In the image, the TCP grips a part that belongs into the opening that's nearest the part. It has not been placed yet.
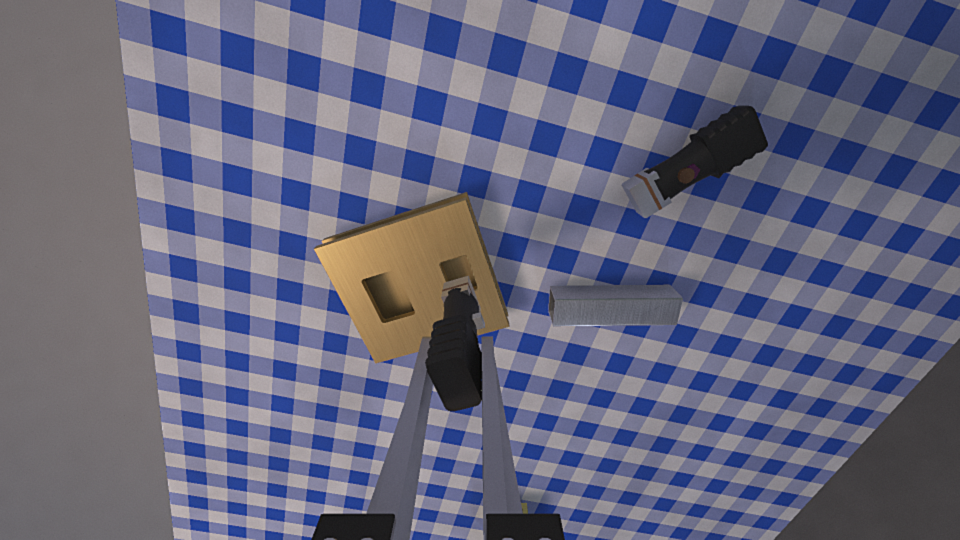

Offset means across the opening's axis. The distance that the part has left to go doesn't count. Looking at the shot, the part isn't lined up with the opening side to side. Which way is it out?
Right
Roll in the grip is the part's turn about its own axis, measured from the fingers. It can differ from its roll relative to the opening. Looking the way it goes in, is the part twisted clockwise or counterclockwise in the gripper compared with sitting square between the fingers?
It's twisted counterclockwise in the gripper.
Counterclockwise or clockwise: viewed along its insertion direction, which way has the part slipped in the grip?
It has slipped counterclockwise in the grip.
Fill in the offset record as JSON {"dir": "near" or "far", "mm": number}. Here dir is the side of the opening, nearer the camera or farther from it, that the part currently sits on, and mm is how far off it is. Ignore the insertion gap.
{"dir": "near", "mm": 3.0}
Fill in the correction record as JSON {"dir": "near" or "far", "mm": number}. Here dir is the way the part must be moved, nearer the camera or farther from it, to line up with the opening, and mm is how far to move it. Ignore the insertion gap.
{"dir": "far", "mm": 3.0}
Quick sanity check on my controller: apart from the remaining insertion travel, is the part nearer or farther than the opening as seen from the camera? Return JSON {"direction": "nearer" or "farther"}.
{"direction": "nearer"}
